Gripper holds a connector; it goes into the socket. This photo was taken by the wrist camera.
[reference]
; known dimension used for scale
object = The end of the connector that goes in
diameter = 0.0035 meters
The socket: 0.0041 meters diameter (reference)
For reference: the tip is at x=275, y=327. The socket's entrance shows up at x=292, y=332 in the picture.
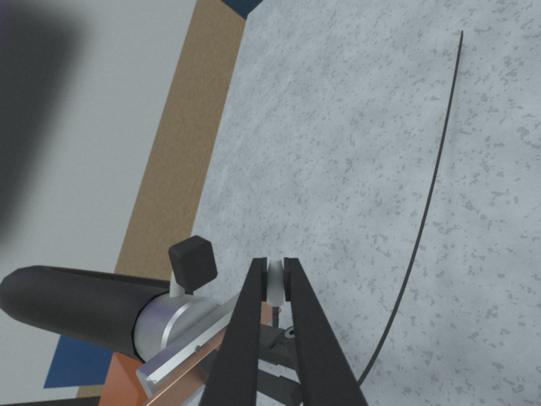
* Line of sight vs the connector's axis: 57.5°
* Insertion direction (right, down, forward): [0.34, 0.93, 0.17]
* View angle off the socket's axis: 57.2°
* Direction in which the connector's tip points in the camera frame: [0.00, 0.98, 0.17]
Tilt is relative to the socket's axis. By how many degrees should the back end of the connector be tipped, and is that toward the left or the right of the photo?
19.4°, toward the left.
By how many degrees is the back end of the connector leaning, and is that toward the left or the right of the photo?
19.4°, toward the right.
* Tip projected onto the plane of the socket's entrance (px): x=279, y=337
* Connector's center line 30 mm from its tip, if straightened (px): x=255, y=276
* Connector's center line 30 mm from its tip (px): x=275, y=273
